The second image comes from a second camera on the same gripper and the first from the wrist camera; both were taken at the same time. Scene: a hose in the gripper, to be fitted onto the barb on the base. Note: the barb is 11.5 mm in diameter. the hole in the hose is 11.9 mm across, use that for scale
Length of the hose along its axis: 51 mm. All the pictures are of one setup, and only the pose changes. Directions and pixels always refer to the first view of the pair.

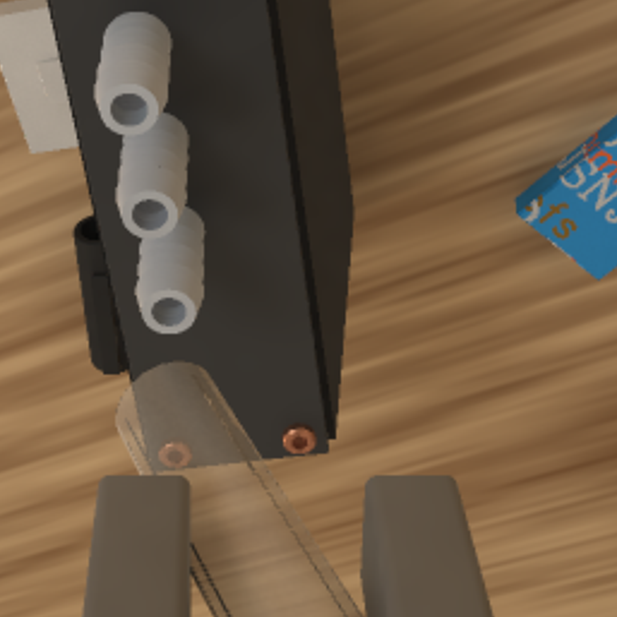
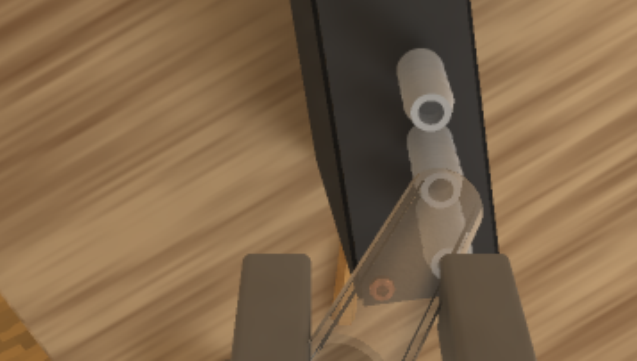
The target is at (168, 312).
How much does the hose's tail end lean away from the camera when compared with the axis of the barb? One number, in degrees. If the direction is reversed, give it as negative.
-2
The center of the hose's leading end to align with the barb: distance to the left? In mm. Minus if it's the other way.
0.1
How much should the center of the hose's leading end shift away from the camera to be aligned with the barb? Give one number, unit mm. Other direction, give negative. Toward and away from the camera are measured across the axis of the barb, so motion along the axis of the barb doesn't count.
5.5
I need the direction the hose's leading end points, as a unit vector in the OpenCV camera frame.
[-0.39, -0.39, 0.84]
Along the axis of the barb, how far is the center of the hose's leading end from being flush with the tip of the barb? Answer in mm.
28.5 mm

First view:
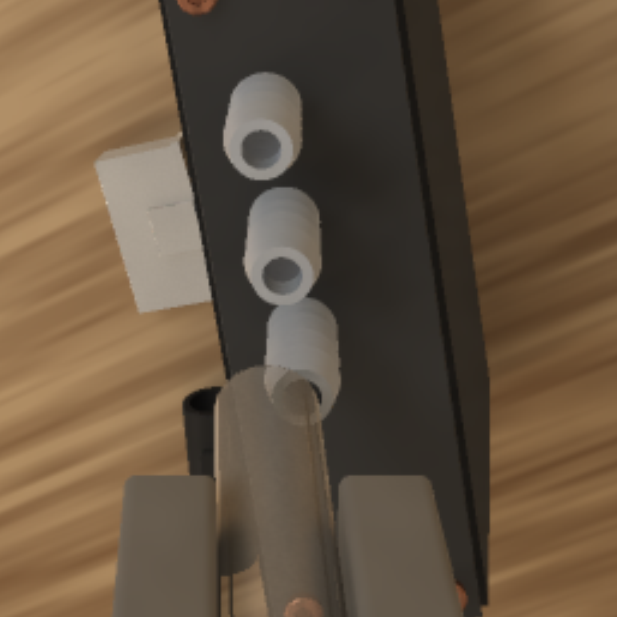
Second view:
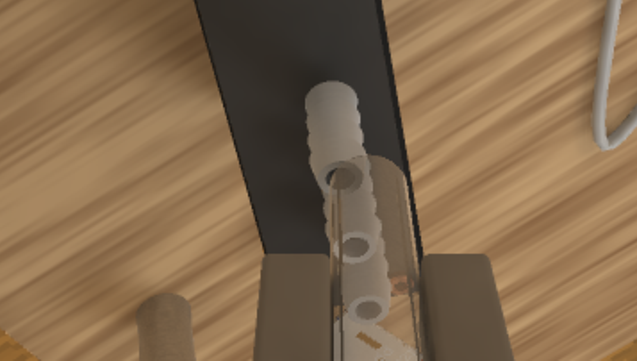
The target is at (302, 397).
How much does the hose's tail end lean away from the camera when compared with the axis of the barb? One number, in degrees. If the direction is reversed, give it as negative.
8
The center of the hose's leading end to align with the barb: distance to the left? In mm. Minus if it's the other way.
-5.1
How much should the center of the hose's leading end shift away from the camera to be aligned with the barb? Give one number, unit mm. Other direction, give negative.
-0.3
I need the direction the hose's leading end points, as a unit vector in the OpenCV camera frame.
[0.00, -0.34, 0.94]
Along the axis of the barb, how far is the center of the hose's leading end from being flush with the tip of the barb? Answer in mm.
3.1 mm

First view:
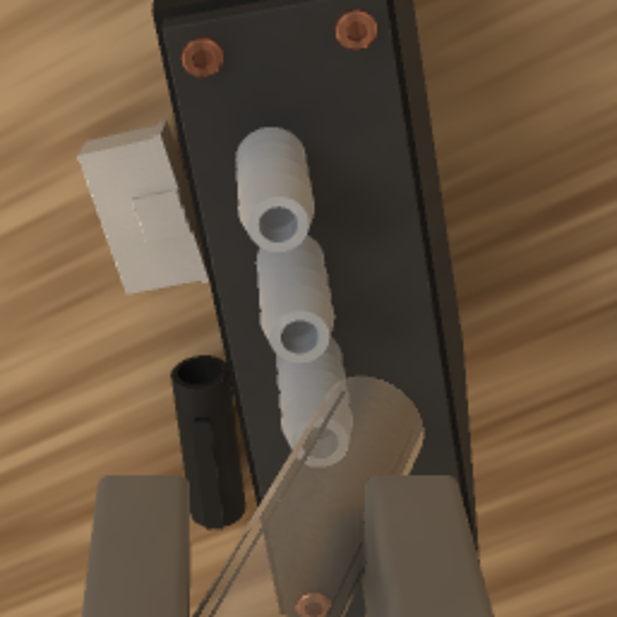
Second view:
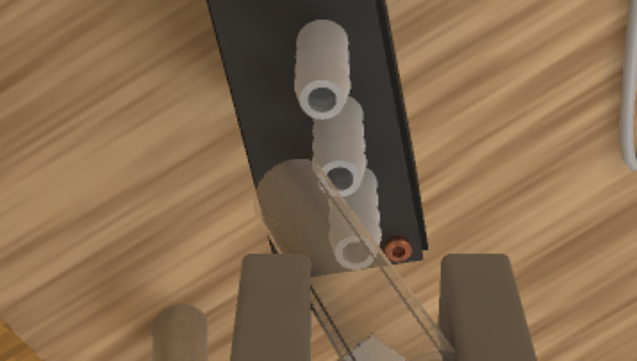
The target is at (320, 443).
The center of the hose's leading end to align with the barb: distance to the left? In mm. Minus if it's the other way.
8.3
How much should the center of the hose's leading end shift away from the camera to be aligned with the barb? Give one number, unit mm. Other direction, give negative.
11.4
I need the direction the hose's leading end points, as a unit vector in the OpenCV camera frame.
[0.40, -0.29, 0.87]
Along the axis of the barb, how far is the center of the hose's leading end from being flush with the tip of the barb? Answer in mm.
12.6 mm

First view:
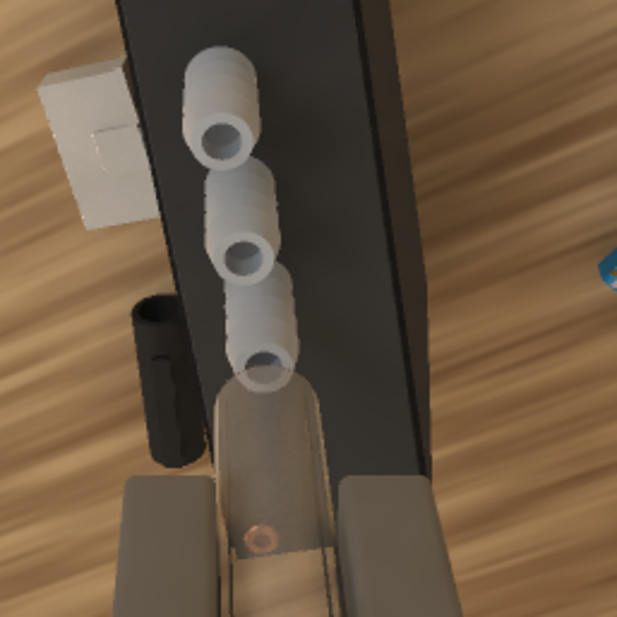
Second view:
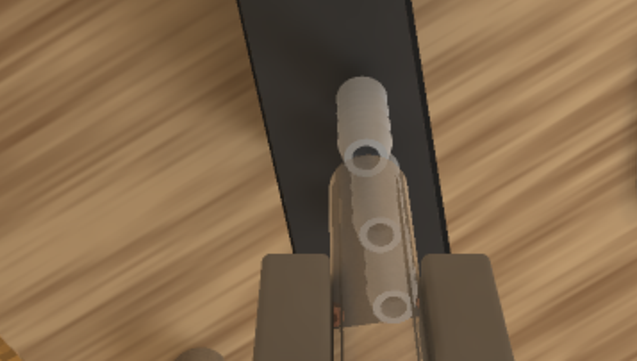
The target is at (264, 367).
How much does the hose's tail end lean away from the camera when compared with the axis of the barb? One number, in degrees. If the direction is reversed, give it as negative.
0
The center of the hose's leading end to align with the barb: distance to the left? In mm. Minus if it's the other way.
0.0
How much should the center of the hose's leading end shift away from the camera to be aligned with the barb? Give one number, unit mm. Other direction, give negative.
0.0
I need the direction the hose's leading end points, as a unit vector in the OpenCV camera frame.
[0.00, -0.34, 0.94]
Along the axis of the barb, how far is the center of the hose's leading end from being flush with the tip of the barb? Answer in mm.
10.1 mm
